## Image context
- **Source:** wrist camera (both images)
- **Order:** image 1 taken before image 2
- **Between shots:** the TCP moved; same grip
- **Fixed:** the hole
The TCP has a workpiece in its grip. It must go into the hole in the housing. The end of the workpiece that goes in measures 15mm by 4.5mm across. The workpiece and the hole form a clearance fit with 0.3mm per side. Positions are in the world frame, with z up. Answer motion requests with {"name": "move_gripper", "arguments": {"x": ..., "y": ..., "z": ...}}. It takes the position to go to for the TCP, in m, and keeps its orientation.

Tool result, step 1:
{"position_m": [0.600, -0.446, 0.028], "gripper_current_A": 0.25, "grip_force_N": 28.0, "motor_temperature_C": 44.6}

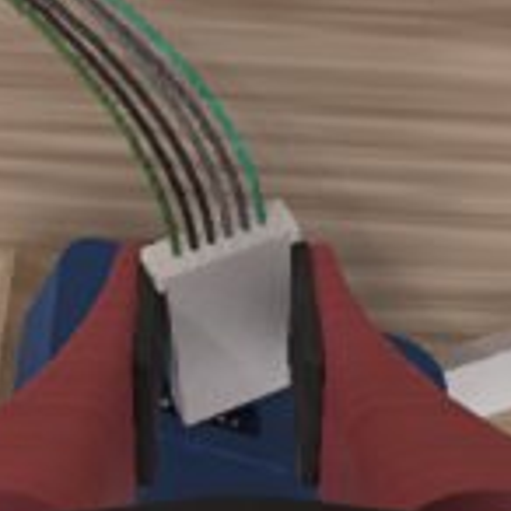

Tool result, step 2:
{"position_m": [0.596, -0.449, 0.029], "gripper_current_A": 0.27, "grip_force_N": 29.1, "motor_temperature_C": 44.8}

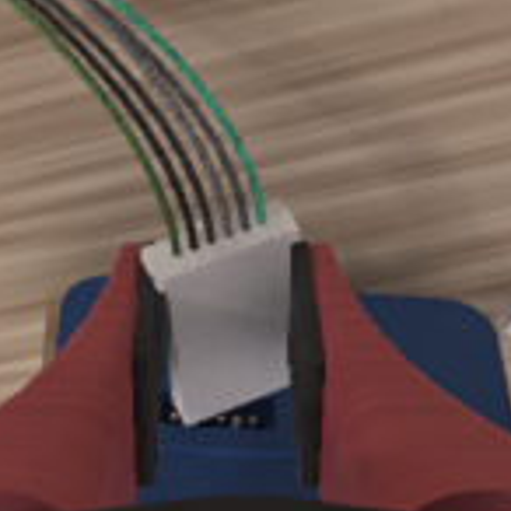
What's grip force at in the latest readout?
29.1 N
